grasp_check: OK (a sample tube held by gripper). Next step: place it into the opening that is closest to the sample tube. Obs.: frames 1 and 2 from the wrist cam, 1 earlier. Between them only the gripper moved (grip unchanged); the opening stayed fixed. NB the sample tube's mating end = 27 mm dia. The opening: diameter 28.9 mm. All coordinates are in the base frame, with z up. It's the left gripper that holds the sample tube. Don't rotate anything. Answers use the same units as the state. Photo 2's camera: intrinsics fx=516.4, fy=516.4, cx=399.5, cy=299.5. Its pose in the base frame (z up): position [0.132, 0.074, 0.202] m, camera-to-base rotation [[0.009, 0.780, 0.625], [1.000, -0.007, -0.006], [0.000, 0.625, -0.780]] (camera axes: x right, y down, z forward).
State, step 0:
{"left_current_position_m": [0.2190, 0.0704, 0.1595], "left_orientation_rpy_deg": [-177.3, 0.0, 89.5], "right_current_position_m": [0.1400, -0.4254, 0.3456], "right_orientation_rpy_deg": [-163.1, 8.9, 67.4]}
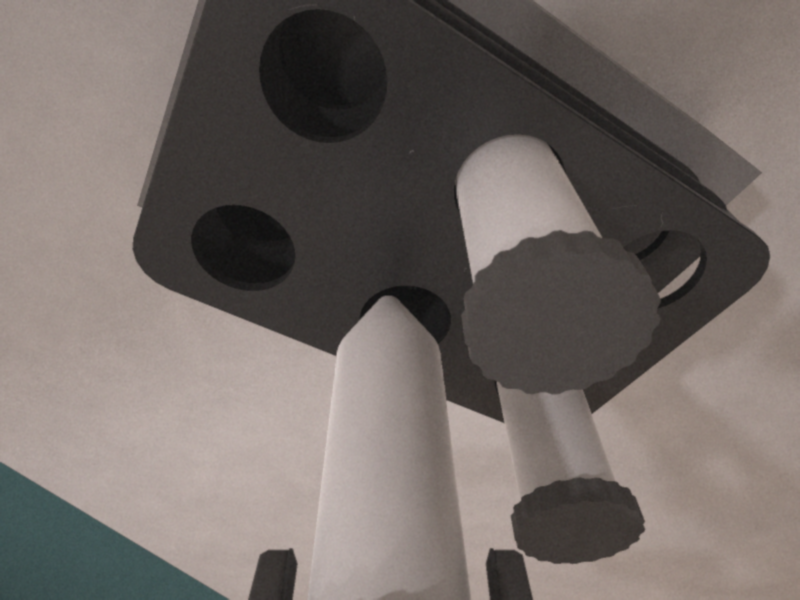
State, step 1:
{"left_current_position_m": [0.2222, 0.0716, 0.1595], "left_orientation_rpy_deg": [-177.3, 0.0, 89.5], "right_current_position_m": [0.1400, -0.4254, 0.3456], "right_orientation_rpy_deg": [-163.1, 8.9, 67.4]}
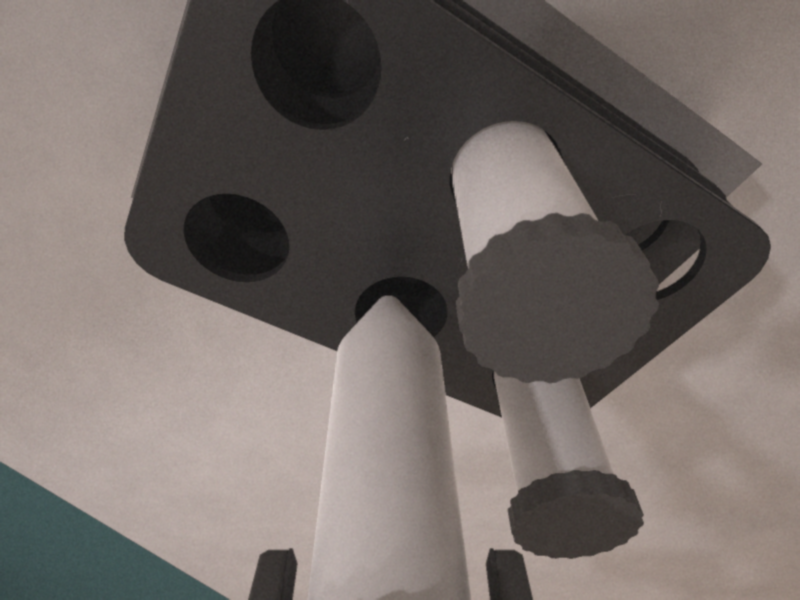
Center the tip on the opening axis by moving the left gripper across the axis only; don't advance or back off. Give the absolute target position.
[0.2282, 0.0753, 0.1595]
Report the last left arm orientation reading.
[-177.3, 0.0, 89.5]
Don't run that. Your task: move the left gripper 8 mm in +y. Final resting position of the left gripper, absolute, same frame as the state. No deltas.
[0.2222, 0.0796, 0.1595]
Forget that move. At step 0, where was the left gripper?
[0.2190, 0.0704, 0.1595]
